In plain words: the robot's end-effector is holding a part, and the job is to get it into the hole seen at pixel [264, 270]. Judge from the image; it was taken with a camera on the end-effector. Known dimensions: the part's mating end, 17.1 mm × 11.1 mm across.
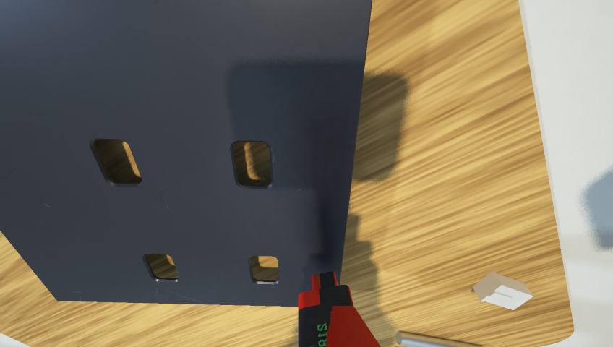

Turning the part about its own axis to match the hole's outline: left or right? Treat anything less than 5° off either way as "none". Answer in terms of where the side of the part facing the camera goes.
Right

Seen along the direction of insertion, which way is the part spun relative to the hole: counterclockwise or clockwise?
It's spun counterclockwise.

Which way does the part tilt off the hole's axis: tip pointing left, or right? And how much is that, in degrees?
Left, 2.0°

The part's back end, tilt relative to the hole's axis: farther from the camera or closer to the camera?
Closer

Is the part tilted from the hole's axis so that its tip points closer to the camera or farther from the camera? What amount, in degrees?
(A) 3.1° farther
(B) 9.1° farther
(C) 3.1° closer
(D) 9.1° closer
B
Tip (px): (326,285)
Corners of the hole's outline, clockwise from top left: (248,257), (277,257), (279,283), (253,282)
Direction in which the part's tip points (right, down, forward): [-0.02, -0.38, 0.92]
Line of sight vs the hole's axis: 52.5°
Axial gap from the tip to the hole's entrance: 7.6 mm
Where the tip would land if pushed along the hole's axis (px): (325,272)
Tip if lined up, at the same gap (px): (262,284)
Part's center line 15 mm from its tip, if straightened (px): (327,317)
